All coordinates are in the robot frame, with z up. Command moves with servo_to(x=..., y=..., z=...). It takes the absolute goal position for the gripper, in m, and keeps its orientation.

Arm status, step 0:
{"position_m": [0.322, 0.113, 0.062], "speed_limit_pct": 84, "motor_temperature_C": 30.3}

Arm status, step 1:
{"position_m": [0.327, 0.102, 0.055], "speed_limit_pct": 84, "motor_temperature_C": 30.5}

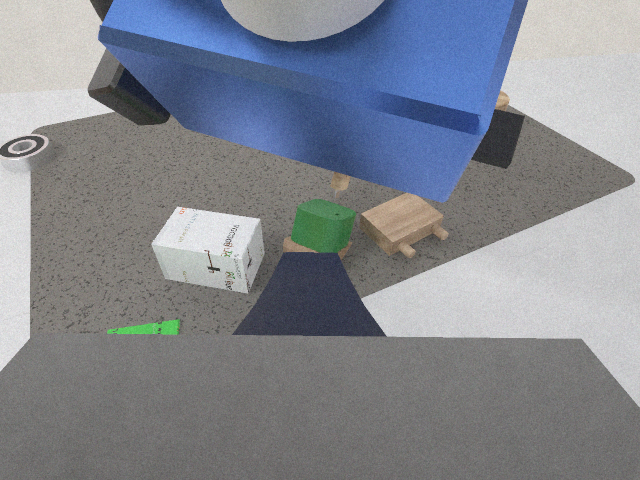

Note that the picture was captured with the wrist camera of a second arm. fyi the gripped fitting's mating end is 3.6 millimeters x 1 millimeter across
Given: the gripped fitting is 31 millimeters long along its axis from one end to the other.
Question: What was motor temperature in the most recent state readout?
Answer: 30.5 C

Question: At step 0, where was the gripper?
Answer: [0.322, 0.113, 0.062]
